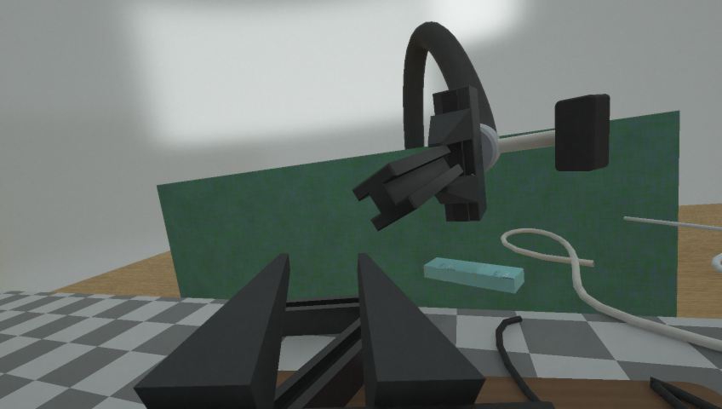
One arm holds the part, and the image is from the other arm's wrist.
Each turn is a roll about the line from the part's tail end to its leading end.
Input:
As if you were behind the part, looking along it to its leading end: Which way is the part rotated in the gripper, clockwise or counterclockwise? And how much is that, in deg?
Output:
Clockwise, 27°
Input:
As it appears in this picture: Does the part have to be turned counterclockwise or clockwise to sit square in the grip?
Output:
Clockwise
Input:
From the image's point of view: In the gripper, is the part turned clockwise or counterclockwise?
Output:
Counterclockwise
